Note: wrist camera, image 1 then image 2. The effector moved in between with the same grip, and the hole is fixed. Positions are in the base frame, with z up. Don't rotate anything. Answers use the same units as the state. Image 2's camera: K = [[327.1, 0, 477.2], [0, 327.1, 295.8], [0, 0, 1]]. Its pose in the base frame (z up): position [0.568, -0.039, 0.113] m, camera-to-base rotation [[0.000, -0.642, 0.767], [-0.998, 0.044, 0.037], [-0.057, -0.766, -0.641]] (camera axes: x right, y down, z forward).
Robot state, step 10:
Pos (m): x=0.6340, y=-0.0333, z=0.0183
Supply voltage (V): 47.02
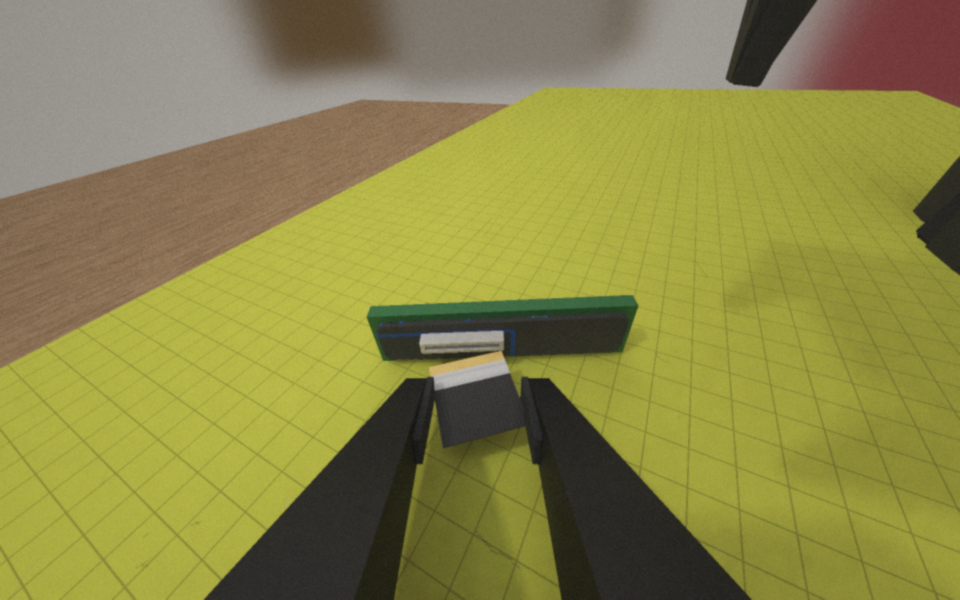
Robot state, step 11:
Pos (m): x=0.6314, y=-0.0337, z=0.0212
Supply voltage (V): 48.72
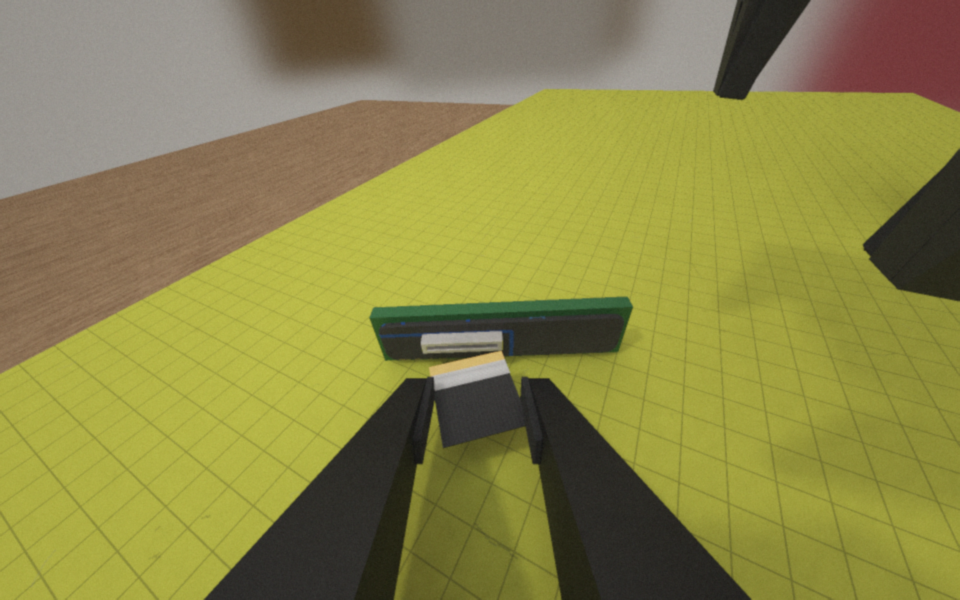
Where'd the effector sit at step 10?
x=0.6340, y=-0.0333, z=0.0183
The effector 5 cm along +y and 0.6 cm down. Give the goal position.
x=0.6314, y=0.0163, z=0.0152
